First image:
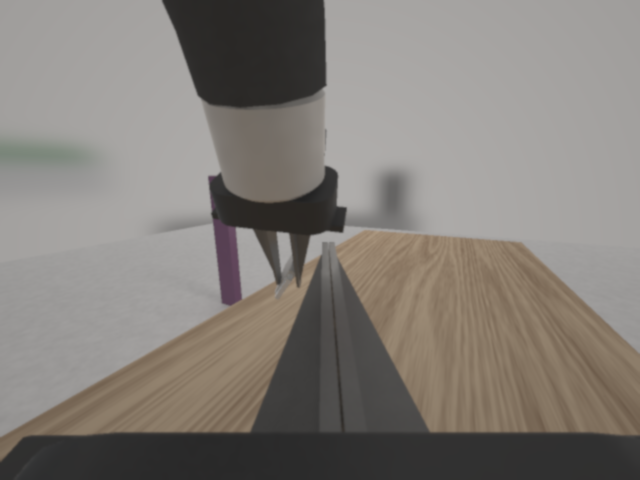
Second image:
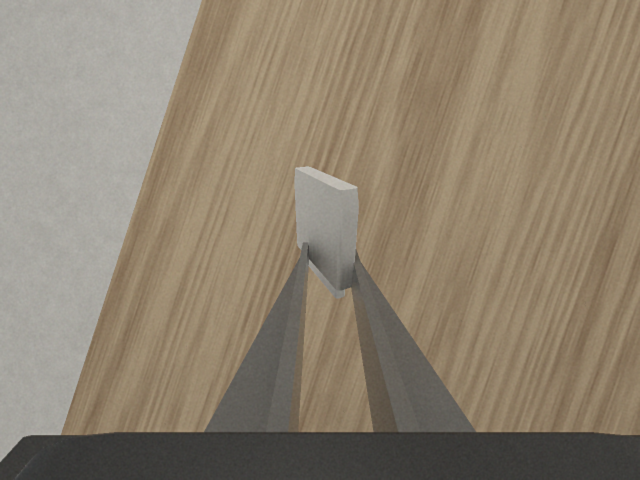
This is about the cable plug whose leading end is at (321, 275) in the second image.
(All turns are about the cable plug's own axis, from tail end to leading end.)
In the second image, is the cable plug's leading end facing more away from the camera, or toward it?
Away
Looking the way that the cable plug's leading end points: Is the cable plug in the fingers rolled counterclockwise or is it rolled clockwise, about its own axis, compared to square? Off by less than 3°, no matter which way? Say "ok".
Counterclockwise
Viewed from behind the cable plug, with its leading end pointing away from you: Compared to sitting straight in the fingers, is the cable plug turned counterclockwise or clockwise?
Counterclockwise
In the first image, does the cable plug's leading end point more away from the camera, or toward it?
Toward
